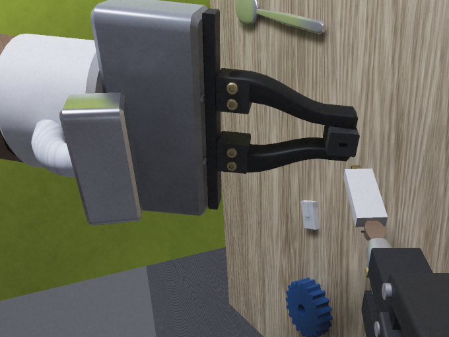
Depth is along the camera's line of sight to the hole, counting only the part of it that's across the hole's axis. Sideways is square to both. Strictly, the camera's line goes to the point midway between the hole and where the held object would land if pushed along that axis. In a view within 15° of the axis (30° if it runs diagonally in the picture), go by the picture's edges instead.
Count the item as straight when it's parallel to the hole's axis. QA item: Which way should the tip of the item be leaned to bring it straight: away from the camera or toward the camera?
The tip should be leaned 11° away from the camera.

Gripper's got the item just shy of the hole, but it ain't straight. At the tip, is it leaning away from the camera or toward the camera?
Toward

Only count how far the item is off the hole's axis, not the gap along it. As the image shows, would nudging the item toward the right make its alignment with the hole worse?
Yes
